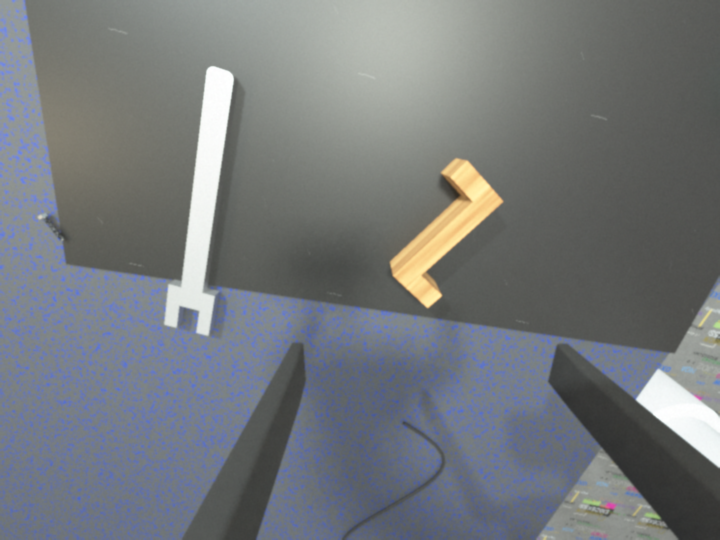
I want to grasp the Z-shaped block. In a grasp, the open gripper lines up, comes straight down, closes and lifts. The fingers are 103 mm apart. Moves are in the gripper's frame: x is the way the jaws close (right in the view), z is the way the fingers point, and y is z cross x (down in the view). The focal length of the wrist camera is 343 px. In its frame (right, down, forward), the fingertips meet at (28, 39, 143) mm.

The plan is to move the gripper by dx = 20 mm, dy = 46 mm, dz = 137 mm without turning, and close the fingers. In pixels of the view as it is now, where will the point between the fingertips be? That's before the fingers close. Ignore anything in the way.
(418, 309)

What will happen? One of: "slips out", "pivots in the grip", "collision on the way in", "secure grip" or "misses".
slips out

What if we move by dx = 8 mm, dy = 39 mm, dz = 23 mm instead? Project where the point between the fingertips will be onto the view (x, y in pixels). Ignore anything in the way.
(430, 399)
